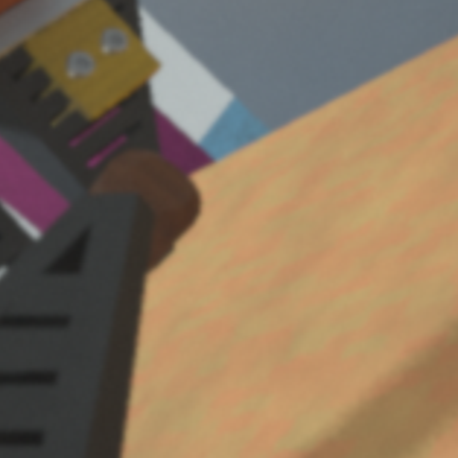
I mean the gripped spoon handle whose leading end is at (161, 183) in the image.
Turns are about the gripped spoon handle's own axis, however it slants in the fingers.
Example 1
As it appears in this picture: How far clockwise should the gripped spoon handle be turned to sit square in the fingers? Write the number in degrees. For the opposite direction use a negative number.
9

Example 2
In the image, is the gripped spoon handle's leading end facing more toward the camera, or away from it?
Toward

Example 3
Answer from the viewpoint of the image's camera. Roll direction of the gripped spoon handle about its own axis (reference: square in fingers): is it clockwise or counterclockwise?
Counterclockwise
